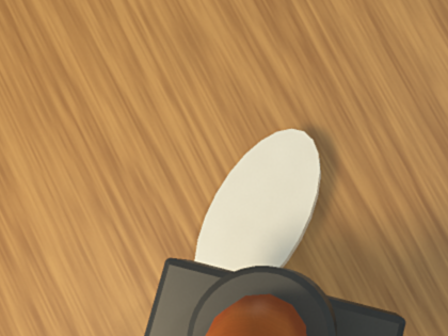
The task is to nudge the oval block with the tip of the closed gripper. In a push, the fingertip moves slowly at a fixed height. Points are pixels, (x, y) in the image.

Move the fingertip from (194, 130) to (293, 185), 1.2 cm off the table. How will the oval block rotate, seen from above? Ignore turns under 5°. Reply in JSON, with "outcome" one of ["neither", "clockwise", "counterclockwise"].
{"outcome": "clockwise"}
